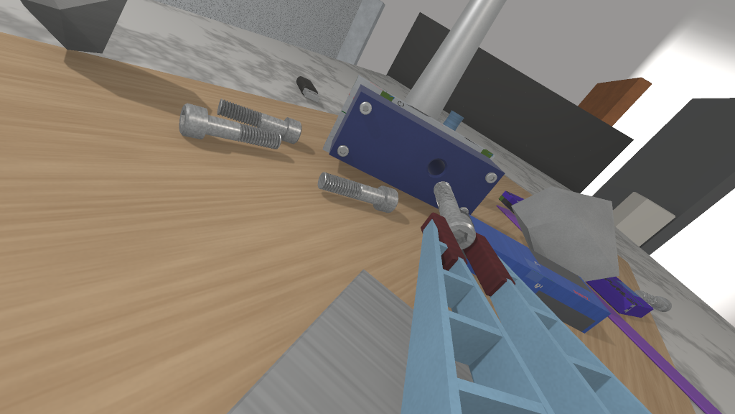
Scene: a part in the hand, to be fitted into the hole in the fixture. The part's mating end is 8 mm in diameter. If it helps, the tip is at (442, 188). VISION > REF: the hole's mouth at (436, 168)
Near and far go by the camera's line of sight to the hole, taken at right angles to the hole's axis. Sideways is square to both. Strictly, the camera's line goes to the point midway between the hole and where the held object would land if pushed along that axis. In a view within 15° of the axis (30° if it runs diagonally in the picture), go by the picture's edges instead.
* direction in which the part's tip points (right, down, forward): [0.09, -0.49, 0.87]
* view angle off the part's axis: 27°
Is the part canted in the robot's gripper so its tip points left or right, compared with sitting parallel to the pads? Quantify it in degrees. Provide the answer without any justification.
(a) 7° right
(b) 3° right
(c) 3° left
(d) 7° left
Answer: a
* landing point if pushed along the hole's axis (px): (431, 169)
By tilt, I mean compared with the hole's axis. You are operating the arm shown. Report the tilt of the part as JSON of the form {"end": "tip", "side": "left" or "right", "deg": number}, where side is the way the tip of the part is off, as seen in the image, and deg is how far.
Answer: {"end": "tip", "side": "right", "deg": 5}
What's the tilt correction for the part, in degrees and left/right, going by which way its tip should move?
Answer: 5° left
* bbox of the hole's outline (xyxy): [428, 160, 445, 176]
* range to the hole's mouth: 16.7 cm
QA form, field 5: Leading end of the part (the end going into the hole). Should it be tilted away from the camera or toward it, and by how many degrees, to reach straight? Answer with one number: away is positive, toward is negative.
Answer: -3°
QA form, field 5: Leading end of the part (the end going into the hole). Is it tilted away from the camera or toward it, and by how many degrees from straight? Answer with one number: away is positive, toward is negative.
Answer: 3°
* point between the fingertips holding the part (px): (453, 232)
